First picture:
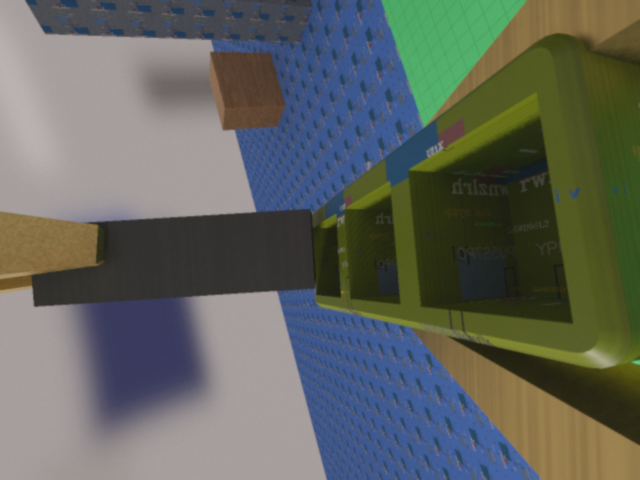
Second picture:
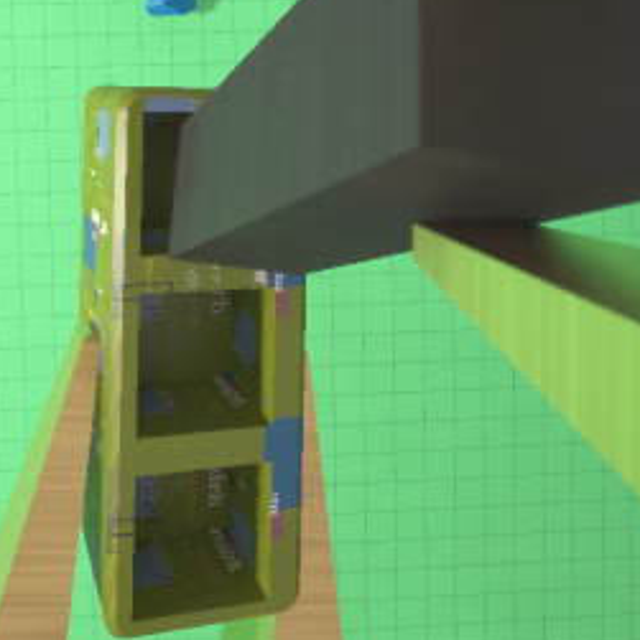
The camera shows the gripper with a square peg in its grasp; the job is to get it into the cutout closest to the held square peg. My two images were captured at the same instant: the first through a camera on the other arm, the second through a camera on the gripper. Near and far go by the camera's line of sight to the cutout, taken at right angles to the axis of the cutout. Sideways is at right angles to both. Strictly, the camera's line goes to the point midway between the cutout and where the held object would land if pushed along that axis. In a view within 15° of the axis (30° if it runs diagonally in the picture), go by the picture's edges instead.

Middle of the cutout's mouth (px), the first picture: (325, 258)
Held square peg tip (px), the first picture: (313, 246)
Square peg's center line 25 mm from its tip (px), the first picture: (258, 249)
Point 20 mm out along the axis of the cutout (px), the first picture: (283, 259)
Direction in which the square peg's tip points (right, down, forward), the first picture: [1.00, -0.06, 0.01]
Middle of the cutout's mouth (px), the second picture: (211, 182)
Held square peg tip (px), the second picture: (239, 199)
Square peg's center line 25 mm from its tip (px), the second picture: (275, 179)
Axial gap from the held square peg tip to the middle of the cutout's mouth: 6.6 mm
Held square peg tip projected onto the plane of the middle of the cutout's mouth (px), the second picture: (231, 195)
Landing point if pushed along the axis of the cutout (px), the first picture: (326, 246)
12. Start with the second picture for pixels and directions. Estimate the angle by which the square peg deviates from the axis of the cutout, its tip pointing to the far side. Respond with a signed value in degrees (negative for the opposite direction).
8.3
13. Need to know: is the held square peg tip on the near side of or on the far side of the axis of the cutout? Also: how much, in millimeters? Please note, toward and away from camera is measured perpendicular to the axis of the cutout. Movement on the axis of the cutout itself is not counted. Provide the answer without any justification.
6.2 mm to the far side
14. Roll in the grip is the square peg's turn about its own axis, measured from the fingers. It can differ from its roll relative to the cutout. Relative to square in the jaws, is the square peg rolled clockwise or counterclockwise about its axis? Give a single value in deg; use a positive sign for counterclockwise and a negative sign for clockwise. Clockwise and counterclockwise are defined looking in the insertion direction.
-10.3
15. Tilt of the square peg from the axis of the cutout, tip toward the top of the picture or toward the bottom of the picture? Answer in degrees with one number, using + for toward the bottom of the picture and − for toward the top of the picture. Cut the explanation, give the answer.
16.4
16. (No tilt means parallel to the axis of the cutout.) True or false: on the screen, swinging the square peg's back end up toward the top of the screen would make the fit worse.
True
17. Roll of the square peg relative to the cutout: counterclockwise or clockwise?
Clockwise
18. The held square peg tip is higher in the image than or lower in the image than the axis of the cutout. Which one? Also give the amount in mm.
0.7 mm lower
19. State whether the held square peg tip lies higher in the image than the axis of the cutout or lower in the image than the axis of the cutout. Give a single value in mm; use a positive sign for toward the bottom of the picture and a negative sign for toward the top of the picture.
0.7
